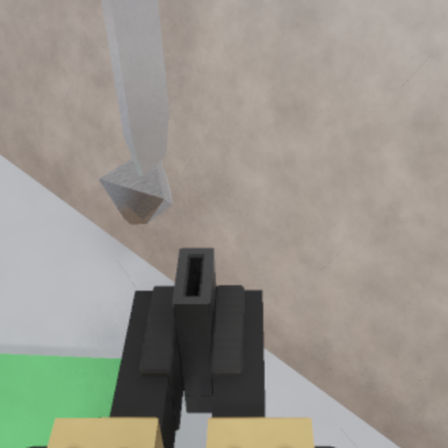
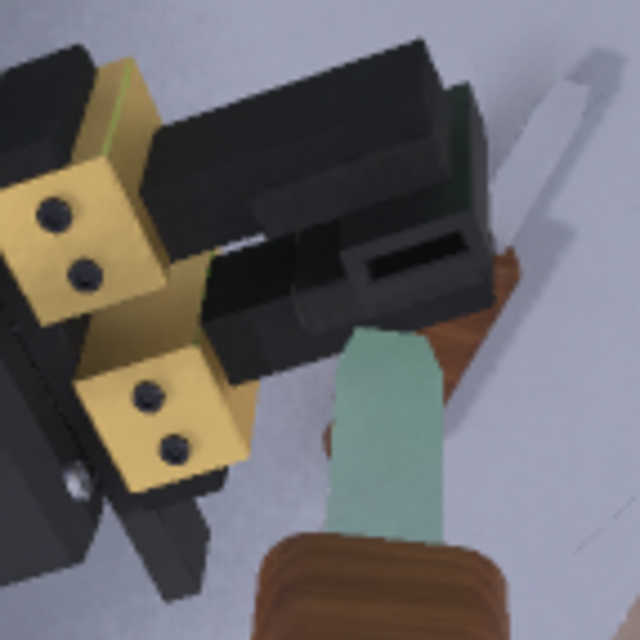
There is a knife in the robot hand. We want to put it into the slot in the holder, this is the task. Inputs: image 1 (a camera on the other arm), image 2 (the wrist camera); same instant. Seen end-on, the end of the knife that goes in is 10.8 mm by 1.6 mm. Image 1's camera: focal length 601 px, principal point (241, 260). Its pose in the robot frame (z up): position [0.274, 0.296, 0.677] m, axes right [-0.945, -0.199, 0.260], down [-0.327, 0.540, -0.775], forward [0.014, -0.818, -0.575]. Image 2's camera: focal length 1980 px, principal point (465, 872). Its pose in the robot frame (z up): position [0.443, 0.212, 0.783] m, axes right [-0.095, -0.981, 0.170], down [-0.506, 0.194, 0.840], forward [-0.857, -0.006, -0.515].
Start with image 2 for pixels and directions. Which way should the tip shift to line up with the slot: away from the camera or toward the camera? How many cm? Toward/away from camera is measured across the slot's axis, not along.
0.46 cm away
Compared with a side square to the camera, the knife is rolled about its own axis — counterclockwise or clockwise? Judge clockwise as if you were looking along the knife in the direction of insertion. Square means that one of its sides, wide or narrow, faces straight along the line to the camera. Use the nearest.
Clockwise
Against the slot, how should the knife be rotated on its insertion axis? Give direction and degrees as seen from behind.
Anticlockwise 26°
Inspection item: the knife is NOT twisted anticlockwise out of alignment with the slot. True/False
True
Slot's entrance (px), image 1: (194, 274)
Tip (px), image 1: (152, 165)
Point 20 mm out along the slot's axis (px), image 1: (186, 190)
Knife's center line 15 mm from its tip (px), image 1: (141, 81)
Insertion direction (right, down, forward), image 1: [0.02, 0.76, 0.65]
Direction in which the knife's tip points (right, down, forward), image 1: [0.02, 0.76, 0.66]
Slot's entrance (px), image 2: (415, 258)
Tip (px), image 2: (390, 334)
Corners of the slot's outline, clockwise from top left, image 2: (364, 264), (460, 233), (467, 252), (372, 282)
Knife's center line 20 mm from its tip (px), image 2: (387, 439)
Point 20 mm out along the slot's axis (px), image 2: (414, 347)
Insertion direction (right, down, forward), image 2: [-0.01, -0.70, 0.71]
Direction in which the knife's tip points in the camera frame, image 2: [-0.01, -0.70, 0.71]
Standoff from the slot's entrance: 2.56 cm
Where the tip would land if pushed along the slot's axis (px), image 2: (394, 220)
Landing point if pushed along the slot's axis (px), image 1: (167, 277)
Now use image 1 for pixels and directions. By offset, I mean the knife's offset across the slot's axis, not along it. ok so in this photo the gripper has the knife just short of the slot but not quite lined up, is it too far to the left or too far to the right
too far to the left
